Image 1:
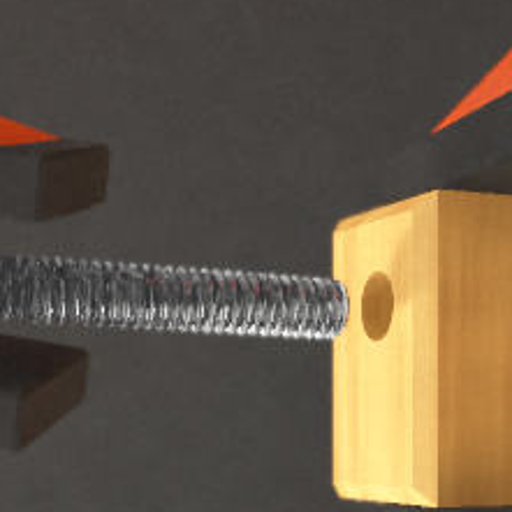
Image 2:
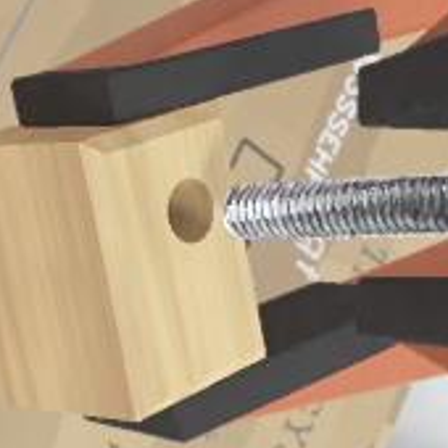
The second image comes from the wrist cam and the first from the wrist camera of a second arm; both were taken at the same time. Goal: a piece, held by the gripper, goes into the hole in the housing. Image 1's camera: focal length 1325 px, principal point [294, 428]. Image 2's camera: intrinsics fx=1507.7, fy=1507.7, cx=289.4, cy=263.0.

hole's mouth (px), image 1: [377, 306]
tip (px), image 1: [337, 309]
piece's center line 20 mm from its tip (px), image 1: [141, 296]
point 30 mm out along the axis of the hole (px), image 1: [85, 293]
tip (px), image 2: [238, 212]
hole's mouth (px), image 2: [191, 210]
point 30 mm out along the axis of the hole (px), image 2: [417, 209]
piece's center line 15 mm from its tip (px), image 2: [349, 208]
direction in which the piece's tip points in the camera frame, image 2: [-0.75, 0.00, 0.66]
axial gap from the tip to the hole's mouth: 5.3 mm
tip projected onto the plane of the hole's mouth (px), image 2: [203, 212]
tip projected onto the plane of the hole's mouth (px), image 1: [385, 311]
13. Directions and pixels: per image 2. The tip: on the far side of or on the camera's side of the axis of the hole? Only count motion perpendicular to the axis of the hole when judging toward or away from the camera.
far side
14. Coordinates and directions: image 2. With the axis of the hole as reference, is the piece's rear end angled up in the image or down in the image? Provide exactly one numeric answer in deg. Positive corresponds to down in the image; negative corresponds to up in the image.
-1.3
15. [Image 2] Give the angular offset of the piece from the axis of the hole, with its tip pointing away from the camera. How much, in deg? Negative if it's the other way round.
0.0
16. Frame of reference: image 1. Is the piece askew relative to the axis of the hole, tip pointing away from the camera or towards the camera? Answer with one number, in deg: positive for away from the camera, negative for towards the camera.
0.2
